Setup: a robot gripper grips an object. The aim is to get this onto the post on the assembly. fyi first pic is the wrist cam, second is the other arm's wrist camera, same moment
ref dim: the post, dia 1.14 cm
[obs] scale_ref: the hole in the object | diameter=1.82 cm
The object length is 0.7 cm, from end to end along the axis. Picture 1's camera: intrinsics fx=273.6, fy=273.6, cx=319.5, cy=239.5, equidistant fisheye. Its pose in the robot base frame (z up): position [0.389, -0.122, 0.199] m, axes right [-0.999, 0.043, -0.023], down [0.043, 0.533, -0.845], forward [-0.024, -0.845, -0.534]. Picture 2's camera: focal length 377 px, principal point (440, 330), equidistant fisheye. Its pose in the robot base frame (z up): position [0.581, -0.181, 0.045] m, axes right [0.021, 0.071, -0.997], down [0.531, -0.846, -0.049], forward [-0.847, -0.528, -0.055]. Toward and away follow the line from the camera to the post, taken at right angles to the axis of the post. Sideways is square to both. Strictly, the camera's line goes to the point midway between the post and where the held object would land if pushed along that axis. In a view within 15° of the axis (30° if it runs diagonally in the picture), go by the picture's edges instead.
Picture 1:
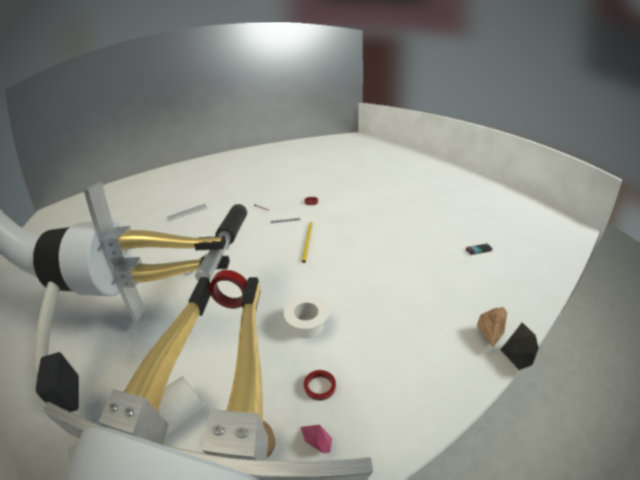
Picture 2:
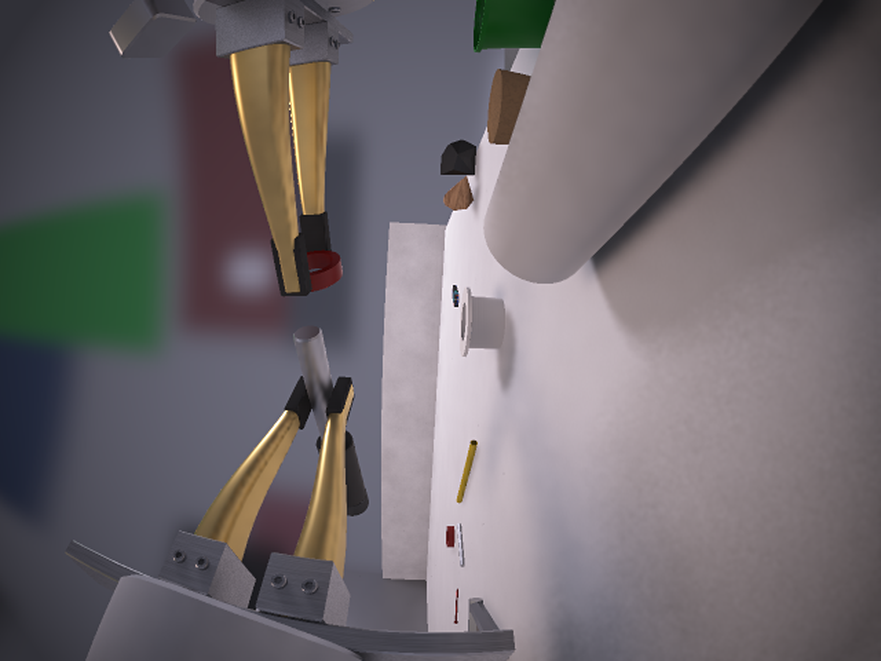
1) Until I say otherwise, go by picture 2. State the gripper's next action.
Swing the object's rear end 3 degrees right and 3 degrees to the far side, pivoting on its leading end. Shift the object 6.7 mm left and 23.2 mm to the near side. Then guide it straight on.
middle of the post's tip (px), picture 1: (202, 278)
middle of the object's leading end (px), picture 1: (231, 286)
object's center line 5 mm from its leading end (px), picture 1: (228, 291)
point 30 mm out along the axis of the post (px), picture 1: (187, 307)
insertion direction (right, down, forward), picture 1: [-0.04, -0.47, 0.88]
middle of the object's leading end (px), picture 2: (313, 278)
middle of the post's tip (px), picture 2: (307, 332)
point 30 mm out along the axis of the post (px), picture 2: (292, 257)
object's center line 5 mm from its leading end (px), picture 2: (311, 267)
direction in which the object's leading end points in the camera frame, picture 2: [0.02, 0.81, 0.59]
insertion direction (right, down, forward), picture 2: [0.00, 0.85, 0.53]
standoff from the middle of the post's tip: 11.6 mm
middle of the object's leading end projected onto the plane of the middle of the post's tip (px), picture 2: (318, 302)
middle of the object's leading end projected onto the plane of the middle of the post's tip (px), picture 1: (235, 275)
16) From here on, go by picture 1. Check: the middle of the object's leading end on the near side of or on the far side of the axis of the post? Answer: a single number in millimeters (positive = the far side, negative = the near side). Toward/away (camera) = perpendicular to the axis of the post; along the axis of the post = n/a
-14.6
